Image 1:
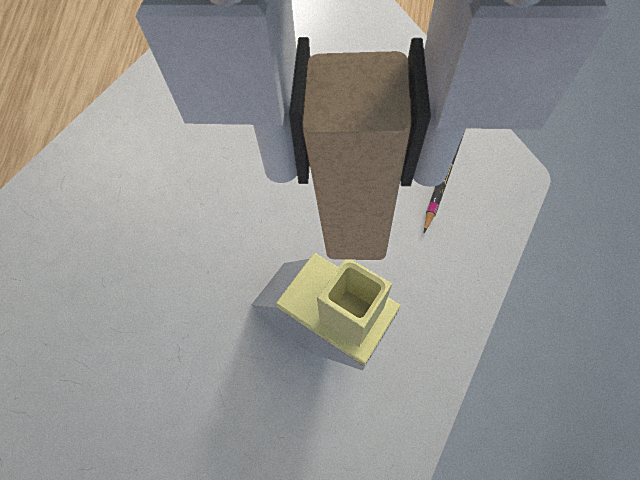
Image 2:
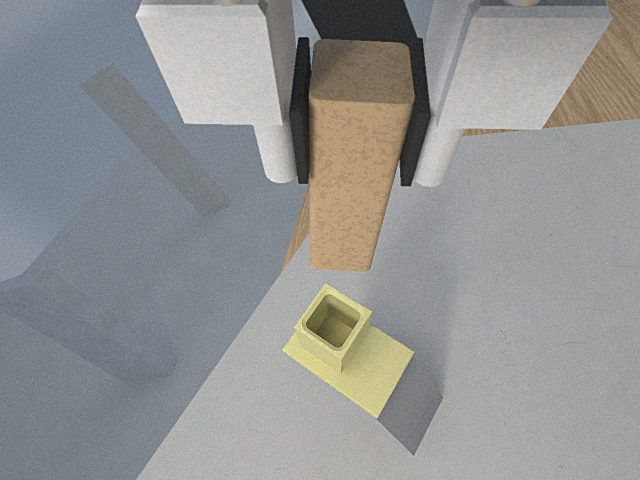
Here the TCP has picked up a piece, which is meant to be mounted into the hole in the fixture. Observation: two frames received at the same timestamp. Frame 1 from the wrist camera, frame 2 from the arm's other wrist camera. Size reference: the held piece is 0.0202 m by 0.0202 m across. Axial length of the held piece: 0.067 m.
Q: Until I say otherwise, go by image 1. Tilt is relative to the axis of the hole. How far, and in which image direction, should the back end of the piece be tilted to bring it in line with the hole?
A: 2° to the right
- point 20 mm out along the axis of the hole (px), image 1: (356, 275)
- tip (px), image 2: (340, 244)

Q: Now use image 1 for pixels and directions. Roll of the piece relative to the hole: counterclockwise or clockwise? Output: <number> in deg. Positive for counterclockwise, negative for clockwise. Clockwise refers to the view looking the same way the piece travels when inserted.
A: 31

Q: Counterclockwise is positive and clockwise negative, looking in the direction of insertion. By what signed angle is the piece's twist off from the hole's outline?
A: +31°
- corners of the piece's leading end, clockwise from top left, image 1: (328, 206), (385, 206), (386, 260), (326, 259)
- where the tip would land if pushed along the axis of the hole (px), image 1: (349, 300)
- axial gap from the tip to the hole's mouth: 70.7 mm
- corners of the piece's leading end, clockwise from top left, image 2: (313, 218), (370, 221), (371, 272), (309, 269)

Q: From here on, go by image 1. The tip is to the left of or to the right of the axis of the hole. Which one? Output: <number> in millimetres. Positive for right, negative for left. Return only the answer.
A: -2.1

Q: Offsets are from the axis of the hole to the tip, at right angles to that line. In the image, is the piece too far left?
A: Yes
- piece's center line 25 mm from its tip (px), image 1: (356, 197)

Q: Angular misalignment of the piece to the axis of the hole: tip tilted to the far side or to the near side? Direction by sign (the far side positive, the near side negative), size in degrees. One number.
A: 5

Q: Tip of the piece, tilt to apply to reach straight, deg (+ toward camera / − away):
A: 5°
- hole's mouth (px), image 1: (354, 290)

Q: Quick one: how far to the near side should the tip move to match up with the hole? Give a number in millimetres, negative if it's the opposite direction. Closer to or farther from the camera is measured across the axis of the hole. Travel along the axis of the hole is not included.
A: -5.3

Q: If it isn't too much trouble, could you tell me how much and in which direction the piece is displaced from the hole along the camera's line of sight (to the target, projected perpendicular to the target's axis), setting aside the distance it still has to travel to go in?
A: 5.3 mm toward the camera
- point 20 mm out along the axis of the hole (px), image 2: (333, 305)
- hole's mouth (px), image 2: (333, 318)
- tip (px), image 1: (356, 232)
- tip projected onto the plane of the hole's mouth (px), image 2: (338, 309)

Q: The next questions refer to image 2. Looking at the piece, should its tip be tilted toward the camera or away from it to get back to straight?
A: away

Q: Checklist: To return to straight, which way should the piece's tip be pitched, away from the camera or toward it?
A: The tip should be pitched 4° away from the camera.
